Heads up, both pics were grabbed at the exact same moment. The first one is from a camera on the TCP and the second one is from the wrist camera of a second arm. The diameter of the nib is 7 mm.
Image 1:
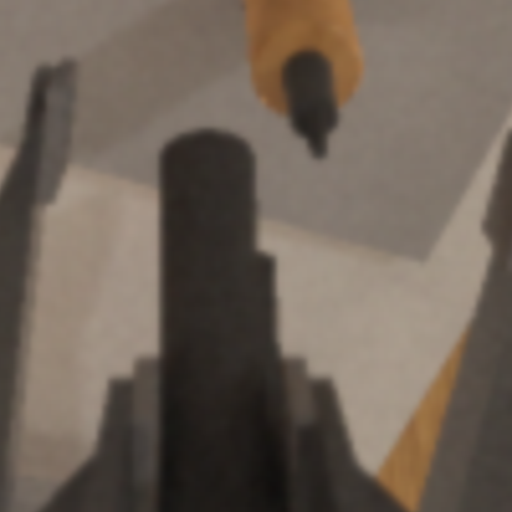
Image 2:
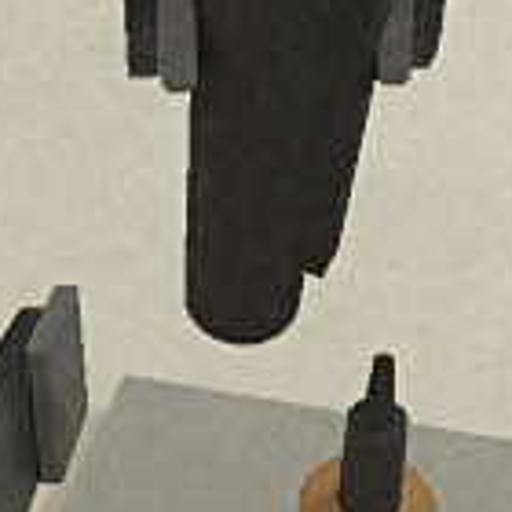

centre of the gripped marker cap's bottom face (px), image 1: [206, 157]
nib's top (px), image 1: [319, 152]
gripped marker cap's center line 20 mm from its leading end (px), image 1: [210, 309]
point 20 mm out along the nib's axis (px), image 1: [335, 252]
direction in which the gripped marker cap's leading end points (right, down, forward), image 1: [-0.02, -0.87, 0.50]
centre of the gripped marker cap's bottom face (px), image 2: [242, 296]
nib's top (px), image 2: [384, 359]
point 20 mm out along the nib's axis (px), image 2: [403, 188]
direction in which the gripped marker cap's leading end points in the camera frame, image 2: [-0.11, 0.54, 0.84]
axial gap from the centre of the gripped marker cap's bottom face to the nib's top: 6.2 mm
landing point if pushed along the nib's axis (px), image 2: [241, 345]
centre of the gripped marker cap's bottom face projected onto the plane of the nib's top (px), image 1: [206, 129]

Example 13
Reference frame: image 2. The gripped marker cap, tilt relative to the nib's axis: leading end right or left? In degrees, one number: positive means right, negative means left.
-4

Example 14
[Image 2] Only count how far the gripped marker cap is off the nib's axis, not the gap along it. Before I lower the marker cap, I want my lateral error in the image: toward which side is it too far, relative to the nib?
The left.

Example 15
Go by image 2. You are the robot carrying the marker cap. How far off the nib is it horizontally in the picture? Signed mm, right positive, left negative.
-13.9 mm

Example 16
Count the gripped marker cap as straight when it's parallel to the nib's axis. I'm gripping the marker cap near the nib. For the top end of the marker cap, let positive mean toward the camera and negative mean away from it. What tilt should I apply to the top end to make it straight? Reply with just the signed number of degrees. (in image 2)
-20

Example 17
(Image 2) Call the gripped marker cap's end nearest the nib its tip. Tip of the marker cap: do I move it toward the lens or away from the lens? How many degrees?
Toward the lens, 20°

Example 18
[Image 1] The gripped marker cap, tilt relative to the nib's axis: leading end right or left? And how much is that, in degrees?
right, 2 degrees
